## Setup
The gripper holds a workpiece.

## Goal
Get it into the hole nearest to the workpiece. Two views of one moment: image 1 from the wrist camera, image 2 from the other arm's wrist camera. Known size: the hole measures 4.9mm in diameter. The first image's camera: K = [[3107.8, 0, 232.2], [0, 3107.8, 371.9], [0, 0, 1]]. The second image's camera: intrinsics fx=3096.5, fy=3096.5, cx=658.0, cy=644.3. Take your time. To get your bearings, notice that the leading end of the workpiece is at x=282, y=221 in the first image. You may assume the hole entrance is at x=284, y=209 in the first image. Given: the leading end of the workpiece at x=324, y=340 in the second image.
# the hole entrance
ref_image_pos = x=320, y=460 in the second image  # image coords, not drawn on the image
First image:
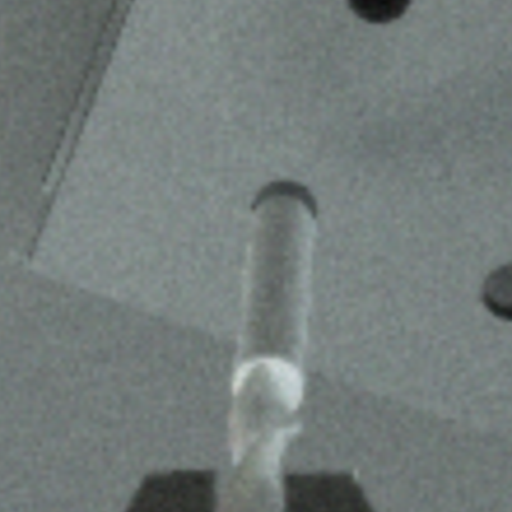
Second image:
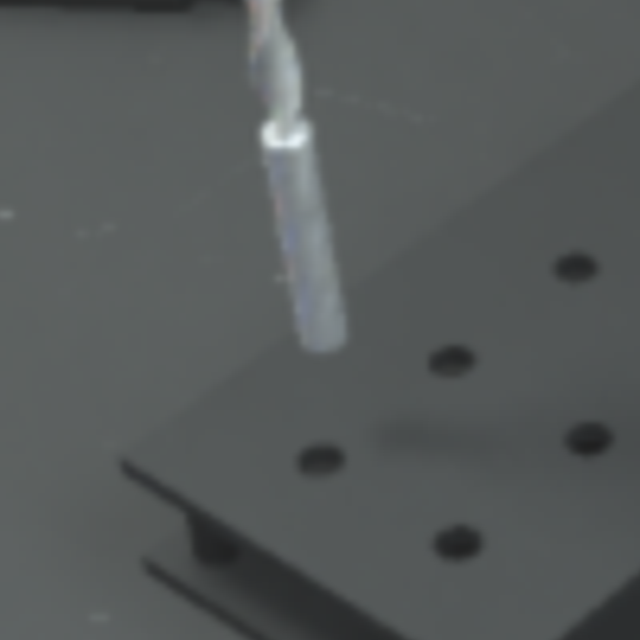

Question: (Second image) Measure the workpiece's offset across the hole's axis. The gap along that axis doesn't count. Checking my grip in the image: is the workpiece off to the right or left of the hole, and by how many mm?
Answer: Right, 2 mm
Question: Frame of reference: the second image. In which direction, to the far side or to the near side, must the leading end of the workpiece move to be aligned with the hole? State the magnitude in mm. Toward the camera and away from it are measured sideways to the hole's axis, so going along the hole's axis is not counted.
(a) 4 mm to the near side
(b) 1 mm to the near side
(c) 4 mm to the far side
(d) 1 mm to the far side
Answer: a
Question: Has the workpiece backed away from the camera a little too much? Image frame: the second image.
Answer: Yes
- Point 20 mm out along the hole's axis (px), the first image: x=280, y=332
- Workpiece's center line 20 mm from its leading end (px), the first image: x=271, y=353
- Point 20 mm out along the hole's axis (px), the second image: x=294, y=305
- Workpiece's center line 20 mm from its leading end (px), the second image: x=293, y=174
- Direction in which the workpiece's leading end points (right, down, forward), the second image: [0.07, 0.69, 0.72]
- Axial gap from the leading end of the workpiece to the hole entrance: 12 mm
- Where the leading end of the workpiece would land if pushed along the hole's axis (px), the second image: x=339, y=430
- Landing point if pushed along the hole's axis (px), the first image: x=284, y=153
